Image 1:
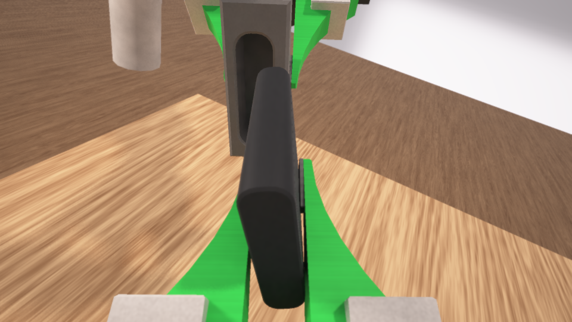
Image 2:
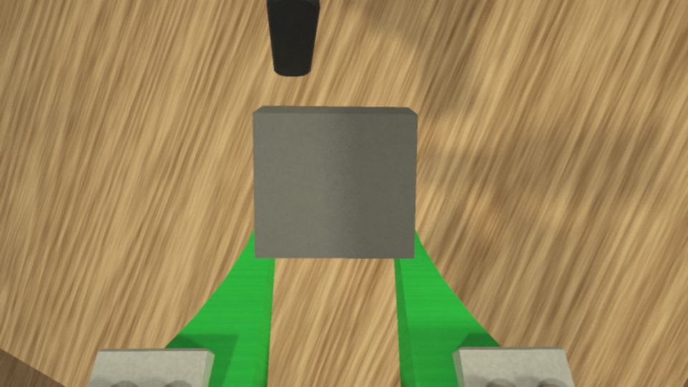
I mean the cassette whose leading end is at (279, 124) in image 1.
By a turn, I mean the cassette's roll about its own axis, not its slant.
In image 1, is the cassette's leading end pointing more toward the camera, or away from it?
away
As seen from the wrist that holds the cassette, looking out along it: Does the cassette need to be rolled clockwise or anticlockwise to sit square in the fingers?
clockwise
